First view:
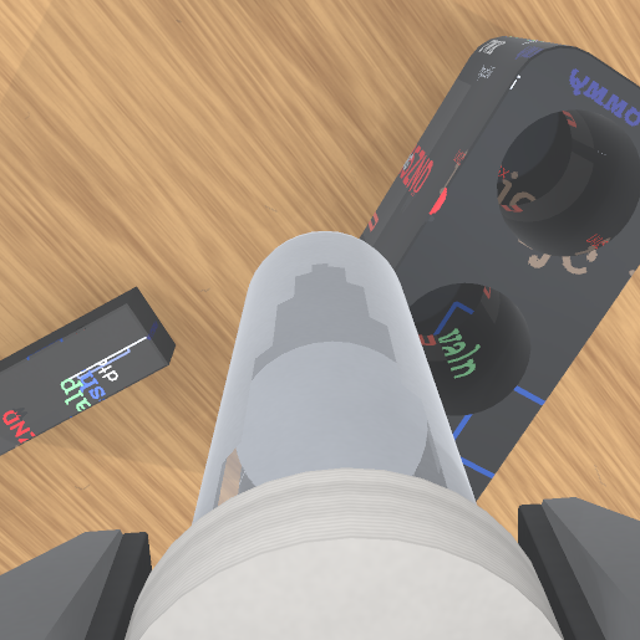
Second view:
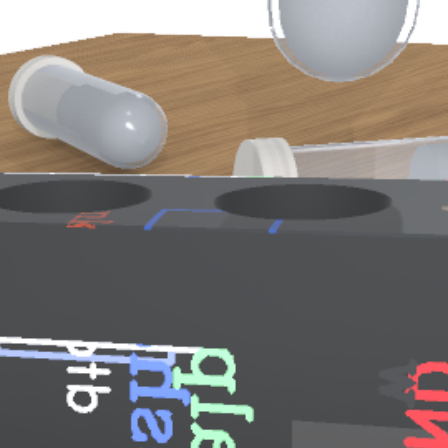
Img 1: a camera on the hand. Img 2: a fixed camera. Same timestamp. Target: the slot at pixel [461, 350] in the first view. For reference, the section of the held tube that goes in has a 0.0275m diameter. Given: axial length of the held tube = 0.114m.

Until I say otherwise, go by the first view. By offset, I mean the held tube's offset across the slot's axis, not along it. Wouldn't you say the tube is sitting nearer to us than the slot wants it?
Yes
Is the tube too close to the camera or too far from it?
Too close
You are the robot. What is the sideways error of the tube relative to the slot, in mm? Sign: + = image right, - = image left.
-22.3 mm
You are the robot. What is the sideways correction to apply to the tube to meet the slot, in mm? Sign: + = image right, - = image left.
+22.3 mm
